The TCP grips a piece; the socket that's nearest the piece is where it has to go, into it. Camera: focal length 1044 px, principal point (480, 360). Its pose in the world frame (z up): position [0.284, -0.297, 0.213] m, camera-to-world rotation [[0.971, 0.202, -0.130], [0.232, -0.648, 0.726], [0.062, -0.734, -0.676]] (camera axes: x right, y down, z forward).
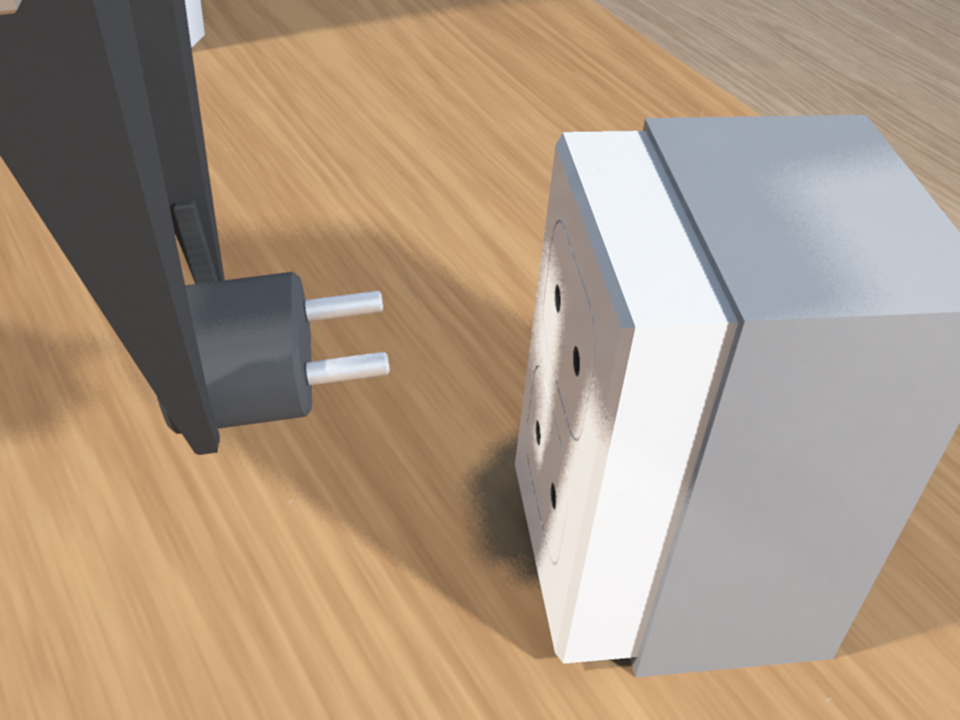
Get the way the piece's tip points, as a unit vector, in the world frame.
[0.93, 0.36, 0.12]
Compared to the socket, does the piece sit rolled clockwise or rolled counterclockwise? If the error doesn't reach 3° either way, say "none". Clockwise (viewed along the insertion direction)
none
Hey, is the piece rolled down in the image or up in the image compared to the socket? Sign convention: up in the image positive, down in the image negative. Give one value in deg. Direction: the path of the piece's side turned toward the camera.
1
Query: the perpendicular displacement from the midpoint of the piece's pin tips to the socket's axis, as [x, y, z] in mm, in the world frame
[0.9, -2.3, 0.6]
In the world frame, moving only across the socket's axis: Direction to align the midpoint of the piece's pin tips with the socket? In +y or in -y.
-y
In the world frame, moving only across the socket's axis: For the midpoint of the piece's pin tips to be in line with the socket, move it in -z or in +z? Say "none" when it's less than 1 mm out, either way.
none
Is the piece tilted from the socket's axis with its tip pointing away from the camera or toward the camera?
toward
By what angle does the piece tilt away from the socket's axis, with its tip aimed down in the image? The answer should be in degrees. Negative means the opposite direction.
-5
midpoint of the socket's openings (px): (566, 328)
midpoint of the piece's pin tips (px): (385, 330)
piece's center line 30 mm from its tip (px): (231, 351)
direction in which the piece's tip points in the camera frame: [0.99, -0.13, 0.06]
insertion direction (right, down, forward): [0.99, -0.05, 0.14]
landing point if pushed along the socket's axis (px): (563, 323)
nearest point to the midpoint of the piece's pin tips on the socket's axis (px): (385, 336)
